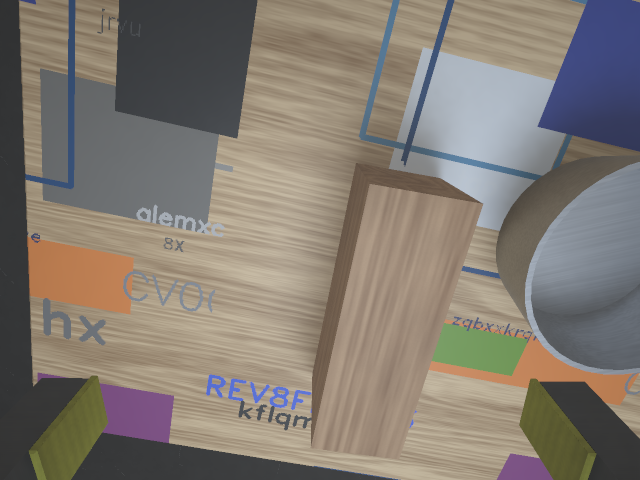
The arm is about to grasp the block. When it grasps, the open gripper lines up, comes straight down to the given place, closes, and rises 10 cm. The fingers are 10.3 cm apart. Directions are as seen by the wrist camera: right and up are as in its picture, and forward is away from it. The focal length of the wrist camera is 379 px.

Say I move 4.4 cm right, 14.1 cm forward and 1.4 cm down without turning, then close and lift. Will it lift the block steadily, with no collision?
Yes.

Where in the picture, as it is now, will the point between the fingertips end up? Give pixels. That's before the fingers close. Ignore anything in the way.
[389, 326]

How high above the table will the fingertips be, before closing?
4.4 cm

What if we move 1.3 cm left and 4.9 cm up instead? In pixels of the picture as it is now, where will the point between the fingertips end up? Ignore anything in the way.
[261, 200]

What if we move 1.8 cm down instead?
[314, 475]

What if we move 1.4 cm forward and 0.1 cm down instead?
[315, 381]
